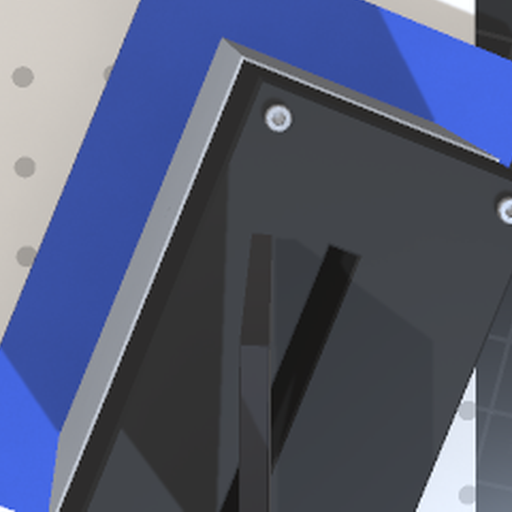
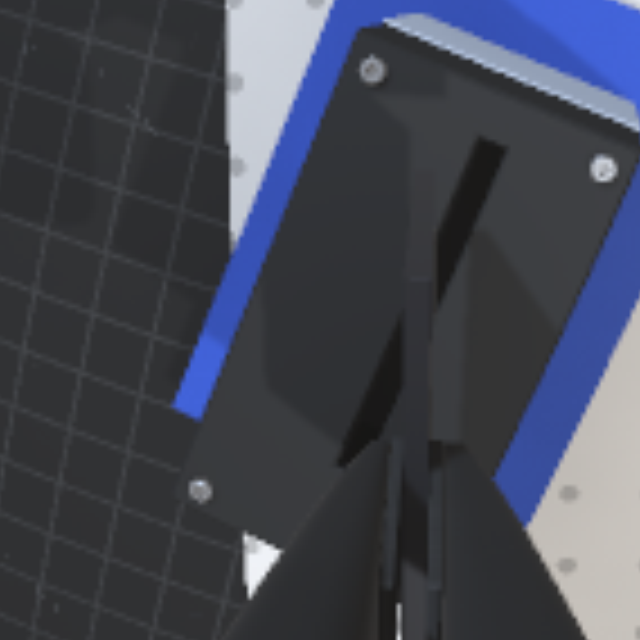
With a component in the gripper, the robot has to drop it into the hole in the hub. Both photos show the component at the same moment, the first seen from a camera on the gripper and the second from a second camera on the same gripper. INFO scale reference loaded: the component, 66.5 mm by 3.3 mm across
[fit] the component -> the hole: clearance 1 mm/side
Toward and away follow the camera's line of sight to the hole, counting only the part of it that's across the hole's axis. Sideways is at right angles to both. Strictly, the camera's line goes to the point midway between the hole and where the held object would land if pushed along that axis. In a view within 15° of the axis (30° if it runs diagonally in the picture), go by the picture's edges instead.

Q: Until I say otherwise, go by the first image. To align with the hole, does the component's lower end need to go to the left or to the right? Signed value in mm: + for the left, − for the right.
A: -1
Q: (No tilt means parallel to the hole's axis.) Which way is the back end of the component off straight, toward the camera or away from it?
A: Toward the camera, by 4.3°.
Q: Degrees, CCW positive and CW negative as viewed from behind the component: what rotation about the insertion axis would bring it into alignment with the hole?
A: -21.9°
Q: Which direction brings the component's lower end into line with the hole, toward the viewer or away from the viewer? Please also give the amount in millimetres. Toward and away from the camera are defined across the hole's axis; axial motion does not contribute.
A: 5 mm away
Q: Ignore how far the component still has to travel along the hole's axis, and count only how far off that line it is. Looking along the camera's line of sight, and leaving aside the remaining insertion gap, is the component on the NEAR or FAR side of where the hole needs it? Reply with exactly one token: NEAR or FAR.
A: NEAR
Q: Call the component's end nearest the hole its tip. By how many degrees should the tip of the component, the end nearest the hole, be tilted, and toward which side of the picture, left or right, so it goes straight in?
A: 6.3° to the left
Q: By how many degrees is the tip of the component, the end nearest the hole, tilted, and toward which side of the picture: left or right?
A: 6.3° to the right
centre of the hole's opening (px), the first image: [268, 435]
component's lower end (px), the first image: [260, 438]
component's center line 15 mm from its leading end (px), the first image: [259, 475]
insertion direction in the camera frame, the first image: [-0.10, -0.05, 0.99]
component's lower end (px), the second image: [423, 359]
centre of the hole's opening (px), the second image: [418, 316]
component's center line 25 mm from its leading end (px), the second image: [421, 417]
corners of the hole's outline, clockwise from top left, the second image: [478, 137], [506, 149], [361, 478], [335, 466]
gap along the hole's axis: 11 mm
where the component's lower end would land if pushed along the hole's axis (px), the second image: [432, 339]
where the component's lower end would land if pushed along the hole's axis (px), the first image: [253, 411]
